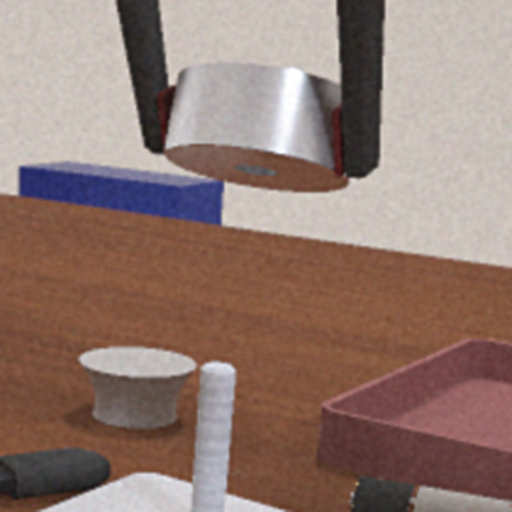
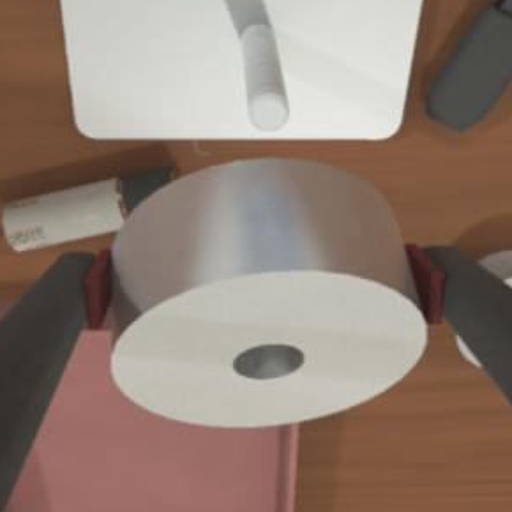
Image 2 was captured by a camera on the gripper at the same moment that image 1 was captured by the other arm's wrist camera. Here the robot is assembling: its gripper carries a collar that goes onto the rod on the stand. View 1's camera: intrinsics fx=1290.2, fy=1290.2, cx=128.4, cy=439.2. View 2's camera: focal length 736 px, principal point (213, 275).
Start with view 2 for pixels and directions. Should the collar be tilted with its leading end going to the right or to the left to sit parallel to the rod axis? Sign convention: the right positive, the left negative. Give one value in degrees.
1.5
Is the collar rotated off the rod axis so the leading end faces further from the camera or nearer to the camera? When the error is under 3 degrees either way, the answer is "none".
nearer
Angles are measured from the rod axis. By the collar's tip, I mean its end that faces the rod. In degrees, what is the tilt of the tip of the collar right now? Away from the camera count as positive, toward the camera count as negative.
-17.7°
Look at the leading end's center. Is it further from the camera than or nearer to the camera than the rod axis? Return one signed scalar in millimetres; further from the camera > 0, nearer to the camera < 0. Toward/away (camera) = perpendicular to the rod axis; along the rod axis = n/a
1
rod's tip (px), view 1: (218, 365)
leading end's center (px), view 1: (256, 170)
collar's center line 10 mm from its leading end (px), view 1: (263, 127)
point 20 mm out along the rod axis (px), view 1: (225, 283)
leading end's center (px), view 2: (254, 257)
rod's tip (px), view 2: (269, 114)
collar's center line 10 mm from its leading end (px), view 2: (262, 313)
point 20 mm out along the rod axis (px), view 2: (276, 163)
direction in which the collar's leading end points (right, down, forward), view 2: [-0.07, -0.81, 0.58]
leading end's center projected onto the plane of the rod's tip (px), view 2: (243, 120)
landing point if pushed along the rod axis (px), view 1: (239, 369)
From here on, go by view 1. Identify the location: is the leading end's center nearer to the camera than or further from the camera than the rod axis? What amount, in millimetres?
nearer, 2 mm
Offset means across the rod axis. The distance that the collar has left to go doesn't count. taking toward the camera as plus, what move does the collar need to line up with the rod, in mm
-2 mm
